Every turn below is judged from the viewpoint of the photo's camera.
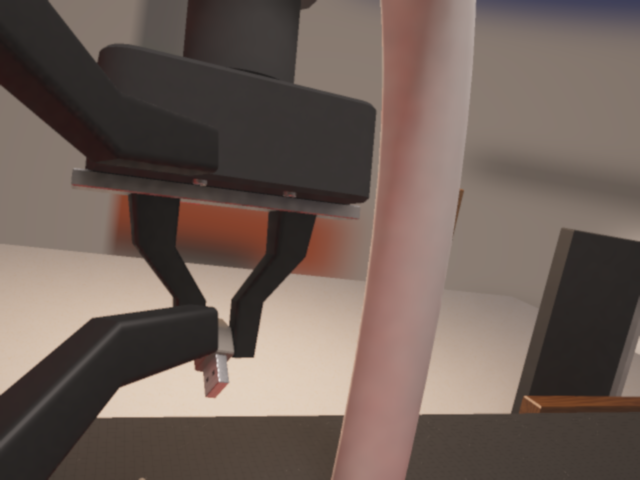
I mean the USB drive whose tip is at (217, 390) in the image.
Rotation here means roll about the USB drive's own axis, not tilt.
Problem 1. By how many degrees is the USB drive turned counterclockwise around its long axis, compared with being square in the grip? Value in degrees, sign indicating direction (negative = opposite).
-12

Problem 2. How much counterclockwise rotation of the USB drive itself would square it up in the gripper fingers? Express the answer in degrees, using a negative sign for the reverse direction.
12
